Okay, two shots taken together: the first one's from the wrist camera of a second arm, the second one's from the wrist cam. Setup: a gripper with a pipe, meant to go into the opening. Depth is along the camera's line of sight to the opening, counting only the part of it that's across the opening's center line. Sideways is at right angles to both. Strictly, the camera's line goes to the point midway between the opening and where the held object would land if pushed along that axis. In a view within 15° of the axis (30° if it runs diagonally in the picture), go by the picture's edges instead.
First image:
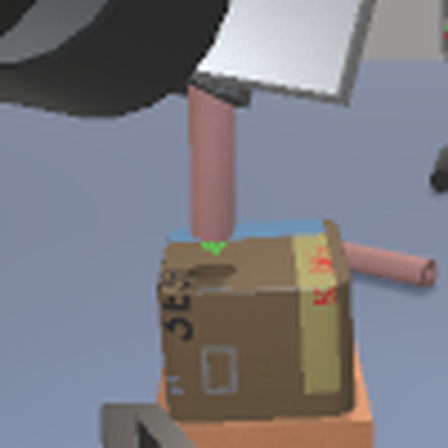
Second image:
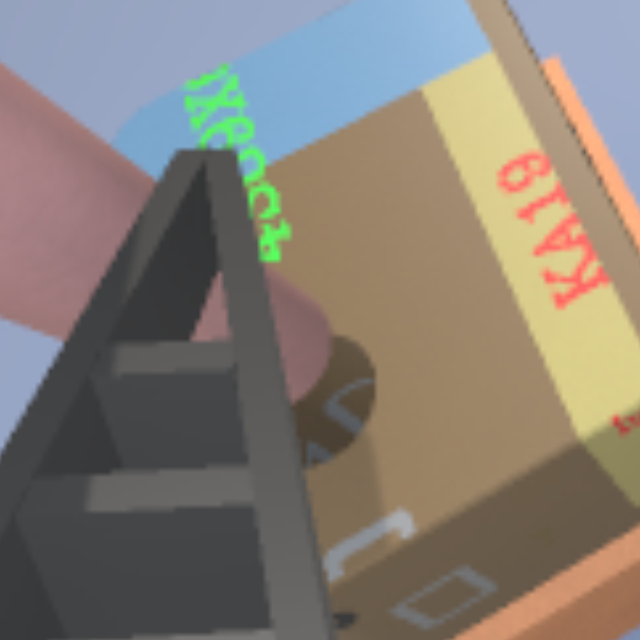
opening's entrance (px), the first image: (211, 271)
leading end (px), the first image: (212, 231)
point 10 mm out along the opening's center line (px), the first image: (208, 230)
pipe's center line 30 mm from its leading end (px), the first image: (211, 114)
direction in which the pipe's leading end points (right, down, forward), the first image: [0.04, 0.86, 0.51]
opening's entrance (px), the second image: (311, 399)
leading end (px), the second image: (270, 347)
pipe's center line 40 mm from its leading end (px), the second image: (54, 228)
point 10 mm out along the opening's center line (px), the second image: (263, 363)
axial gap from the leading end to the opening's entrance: 9 mm
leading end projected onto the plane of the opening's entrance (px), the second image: (315, 382)
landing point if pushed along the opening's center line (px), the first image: (215, 269)

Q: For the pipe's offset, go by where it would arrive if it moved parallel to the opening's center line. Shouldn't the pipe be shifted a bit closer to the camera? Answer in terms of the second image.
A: Yes

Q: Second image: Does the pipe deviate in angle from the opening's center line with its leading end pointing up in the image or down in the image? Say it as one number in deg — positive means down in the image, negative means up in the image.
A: -3

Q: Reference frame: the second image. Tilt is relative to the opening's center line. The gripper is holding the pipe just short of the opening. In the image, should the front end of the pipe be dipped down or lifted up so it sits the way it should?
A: down

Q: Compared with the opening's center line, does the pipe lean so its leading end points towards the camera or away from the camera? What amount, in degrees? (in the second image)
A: away, 13 deg

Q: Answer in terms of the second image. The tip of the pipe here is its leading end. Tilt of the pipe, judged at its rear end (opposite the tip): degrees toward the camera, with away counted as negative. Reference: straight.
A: 13°

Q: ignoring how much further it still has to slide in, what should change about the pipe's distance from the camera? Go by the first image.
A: make it closer
